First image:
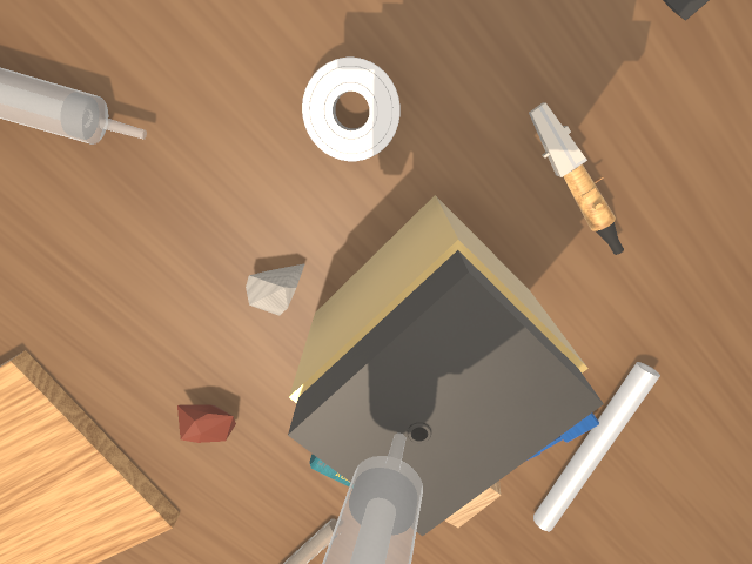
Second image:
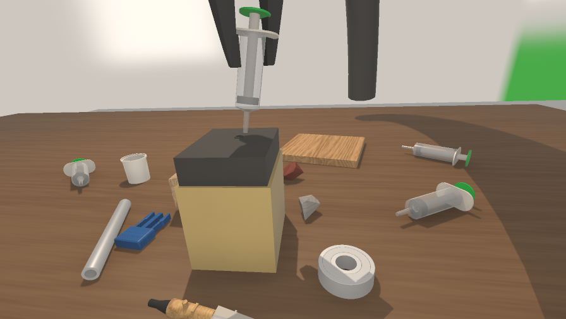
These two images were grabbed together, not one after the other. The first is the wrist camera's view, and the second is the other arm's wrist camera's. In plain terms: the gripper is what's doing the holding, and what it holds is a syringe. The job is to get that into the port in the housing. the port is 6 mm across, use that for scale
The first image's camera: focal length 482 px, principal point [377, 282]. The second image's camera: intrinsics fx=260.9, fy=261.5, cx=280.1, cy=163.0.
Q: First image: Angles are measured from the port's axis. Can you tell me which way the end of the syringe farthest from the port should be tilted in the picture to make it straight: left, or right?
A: Right
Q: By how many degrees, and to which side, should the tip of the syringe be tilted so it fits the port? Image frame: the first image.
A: 11° to the left
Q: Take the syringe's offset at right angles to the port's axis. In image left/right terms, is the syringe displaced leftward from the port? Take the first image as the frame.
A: Yes
